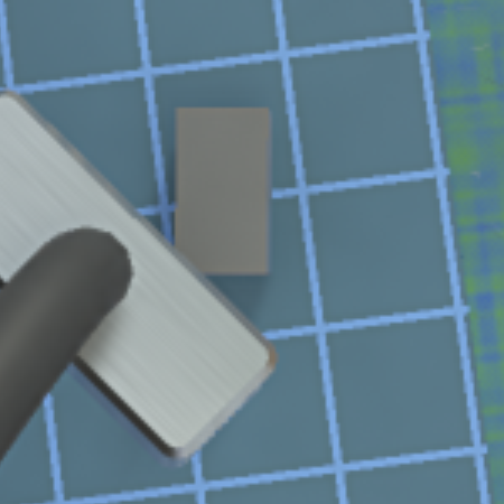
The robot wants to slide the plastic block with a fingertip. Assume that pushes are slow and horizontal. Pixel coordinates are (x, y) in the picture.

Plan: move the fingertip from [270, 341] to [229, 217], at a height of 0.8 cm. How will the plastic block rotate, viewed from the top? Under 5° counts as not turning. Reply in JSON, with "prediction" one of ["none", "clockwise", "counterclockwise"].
{"prediction": "none"}
